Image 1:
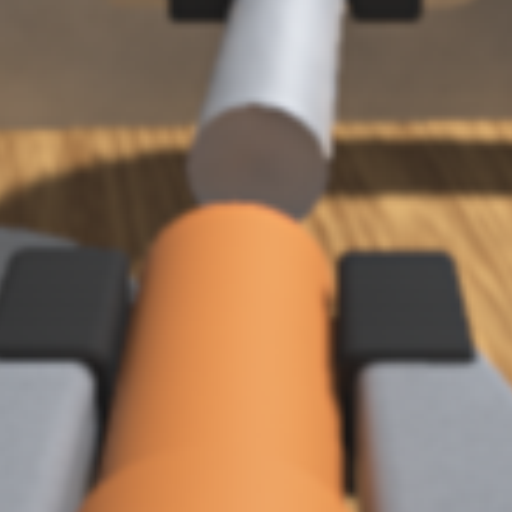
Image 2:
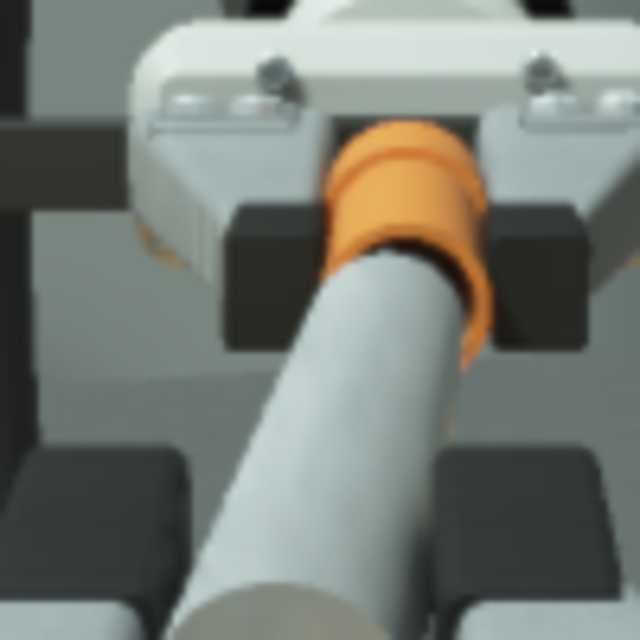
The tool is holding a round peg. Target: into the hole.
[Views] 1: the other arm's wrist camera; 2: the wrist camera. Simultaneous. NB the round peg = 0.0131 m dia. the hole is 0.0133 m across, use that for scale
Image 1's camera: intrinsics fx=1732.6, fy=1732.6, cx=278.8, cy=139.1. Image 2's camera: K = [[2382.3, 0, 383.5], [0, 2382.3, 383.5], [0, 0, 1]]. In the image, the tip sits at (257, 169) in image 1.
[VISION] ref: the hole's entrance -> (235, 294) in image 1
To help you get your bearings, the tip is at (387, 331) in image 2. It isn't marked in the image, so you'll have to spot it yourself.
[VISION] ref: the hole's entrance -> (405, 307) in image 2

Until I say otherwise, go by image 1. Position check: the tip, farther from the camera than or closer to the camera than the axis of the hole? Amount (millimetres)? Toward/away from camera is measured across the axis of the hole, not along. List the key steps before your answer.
Tip at (257, 169), hole at (235, 294)
Gap along the axis ≈ 21.6 mm
Pushed straight in, it lands at (252, 265)
Its miss has a component of 29.4 px closer to the camera
Scale that way ≈ 11.29 px/mm
Offset = 29.4 / 11.29 = 2.6 mm
Answer: 2.6 mm closer
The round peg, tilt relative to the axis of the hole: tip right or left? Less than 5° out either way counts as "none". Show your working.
Tip at (257, 169)
50 mm back along its center line: (285, 19)
If it were straight, that would be at (264, 19)
The difference has a component of 20.7 px right
At about 8.38 px/mm, that's 20.7 / 8.38 = 2.5 mm
Its rear end leans asin(2.5 / 50) = 3° that way, so its tip points left
Answer: none
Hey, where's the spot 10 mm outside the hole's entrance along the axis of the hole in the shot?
(238, 244)
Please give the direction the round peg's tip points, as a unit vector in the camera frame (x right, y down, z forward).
[-0.06, 0.34, -0.94]
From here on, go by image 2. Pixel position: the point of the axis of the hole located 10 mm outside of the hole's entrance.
(404, 330)
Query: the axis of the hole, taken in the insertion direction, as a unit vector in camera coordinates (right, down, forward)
[0.01, -0.24, 0.97]
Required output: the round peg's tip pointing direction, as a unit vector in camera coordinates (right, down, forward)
[0.06, -0.23, 0.97]
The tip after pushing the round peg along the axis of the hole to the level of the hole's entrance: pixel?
(389, 280)
